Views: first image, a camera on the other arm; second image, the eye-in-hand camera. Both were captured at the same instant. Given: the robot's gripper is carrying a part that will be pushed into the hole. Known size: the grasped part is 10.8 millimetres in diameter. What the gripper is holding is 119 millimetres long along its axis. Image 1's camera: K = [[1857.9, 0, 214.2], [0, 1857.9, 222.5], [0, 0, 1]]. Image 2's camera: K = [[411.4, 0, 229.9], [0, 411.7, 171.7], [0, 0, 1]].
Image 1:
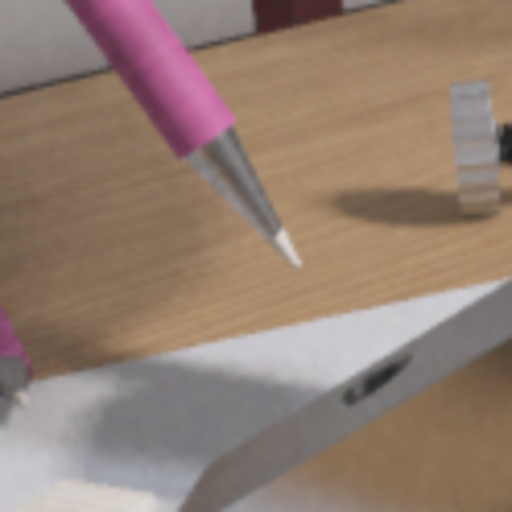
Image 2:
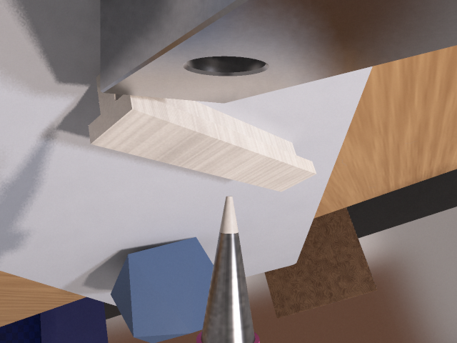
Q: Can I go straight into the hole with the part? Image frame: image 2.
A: Yes. It's lined up and straight, so push it straight in.

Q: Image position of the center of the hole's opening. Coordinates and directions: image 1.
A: [375, 380]

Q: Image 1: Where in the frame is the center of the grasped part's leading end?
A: [297, 266]

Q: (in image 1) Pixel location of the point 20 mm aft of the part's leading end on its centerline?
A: [223, 163]

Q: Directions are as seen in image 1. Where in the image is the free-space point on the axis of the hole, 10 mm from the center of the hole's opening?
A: [338, 329]

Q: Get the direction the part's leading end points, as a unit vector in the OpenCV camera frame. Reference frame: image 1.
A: [0.58, 0.81, 0.08]

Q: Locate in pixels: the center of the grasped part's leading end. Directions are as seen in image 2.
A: [229, 196]

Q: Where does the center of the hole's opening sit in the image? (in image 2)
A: [225, 67]

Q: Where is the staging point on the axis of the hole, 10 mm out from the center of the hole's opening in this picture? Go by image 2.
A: [225, 126]

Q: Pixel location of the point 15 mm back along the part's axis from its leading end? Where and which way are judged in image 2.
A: [228, 284]

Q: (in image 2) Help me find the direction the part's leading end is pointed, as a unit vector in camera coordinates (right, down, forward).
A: [0.01, -1.00, -0.02]

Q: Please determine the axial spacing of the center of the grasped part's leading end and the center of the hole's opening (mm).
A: 21.9

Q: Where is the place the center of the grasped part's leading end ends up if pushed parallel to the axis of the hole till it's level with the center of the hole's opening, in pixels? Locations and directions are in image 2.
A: [230, 66]

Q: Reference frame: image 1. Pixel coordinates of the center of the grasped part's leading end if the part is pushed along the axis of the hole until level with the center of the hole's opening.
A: [378, 379]

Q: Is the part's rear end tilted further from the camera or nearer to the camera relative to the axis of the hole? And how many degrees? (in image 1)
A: 0 deg
